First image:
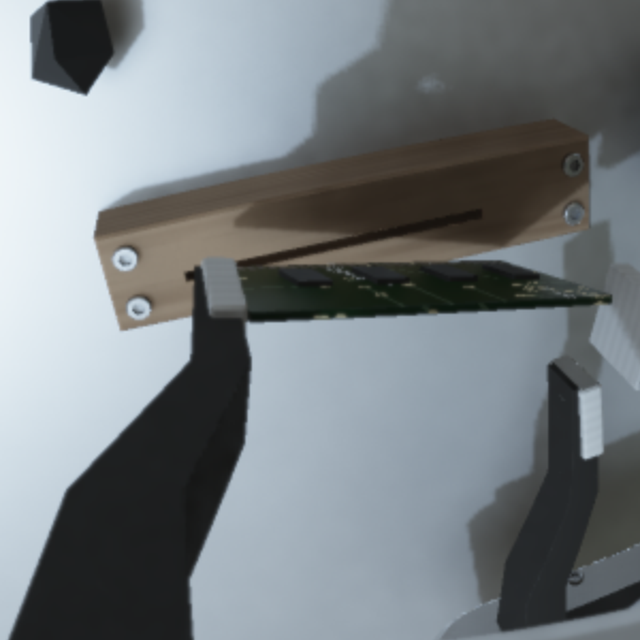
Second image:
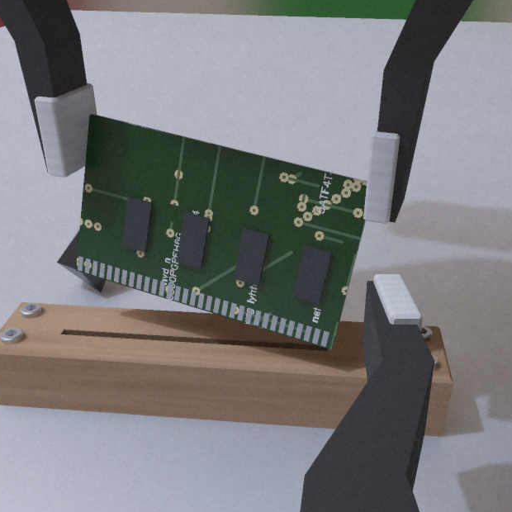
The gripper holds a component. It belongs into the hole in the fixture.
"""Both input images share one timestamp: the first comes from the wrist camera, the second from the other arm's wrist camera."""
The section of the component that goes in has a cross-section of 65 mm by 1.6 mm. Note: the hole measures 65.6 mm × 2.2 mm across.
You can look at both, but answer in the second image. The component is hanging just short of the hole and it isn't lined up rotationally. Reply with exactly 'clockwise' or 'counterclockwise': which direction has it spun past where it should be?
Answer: clockwise

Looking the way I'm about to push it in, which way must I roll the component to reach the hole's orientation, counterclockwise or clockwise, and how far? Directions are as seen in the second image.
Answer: Counterclockwise, 13°.

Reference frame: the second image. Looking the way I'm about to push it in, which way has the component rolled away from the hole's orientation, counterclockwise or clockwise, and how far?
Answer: Clockwise, 13°.

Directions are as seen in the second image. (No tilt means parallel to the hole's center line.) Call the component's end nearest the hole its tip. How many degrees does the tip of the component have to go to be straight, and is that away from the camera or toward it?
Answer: 10°, away from the camera

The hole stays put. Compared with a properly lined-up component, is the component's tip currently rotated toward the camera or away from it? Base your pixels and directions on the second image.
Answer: The tip is rotated 10° toward the camera.

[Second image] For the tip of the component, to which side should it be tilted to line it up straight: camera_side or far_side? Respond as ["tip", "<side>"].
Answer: ["tip", "far_side"]

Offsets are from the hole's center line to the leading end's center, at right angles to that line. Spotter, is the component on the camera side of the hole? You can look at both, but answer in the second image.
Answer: Yes

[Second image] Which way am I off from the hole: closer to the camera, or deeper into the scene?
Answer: Closer to the camera.

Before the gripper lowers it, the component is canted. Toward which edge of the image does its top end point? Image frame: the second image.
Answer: Right

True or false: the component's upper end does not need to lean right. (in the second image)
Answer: true

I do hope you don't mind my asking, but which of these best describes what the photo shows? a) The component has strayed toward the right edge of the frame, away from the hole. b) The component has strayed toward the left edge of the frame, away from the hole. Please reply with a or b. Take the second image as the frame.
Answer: a
